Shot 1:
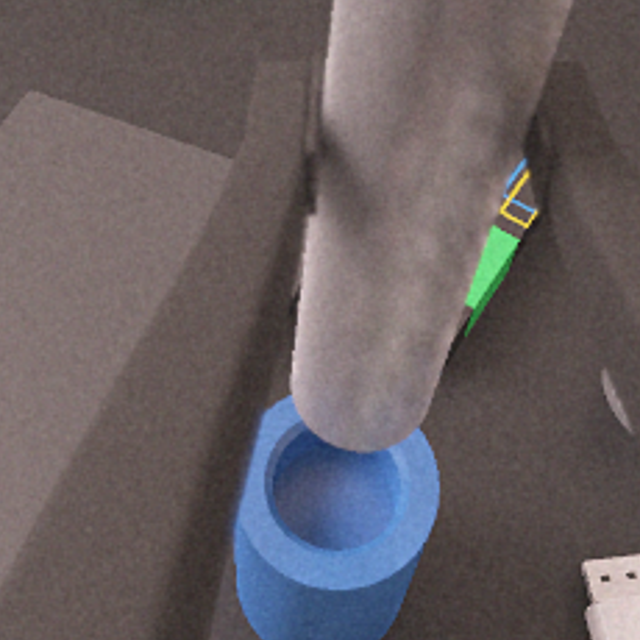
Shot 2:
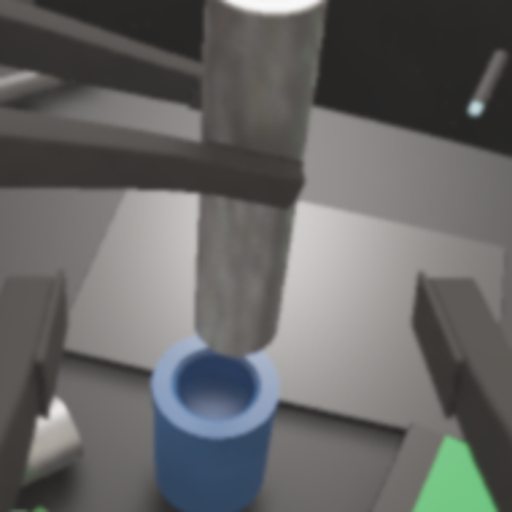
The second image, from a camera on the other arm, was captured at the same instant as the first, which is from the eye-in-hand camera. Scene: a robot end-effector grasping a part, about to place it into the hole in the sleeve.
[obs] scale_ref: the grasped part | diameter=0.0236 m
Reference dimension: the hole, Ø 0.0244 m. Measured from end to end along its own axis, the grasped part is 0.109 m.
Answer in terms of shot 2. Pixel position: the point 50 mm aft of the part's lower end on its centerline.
(248, 192)
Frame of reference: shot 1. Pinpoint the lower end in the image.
(361, 383)
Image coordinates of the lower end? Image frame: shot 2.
(236, 321)
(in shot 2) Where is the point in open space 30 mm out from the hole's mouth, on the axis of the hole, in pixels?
(220, 321)
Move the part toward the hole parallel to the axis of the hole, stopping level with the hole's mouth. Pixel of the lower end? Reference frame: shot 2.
(229, 387)
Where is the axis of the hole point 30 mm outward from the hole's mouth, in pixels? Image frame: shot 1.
(349, 410)
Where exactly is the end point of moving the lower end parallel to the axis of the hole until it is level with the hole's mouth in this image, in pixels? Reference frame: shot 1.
(346, 459)
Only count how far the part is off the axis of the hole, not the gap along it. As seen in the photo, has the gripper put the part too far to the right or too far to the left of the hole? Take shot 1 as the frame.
It has put it too far to the right.
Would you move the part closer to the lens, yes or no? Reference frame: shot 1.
Yes
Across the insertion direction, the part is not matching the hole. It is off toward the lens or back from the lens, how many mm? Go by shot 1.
Back from the lens, 4.3 mm.
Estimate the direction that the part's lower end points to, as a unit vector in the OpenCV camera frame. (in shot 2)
[-0.02, 0.61, 0.79]
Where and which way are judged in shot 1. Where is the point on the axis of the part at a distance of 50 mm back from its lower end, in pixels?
(401, 207)
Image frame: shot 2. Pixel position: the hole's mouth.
(216, 383)
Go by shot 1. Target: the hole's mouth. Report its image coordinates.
(337, 480)
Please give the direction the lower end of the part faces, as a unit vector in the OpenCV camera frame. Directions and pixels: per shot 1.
[-0.11, 0.66, 0.74]
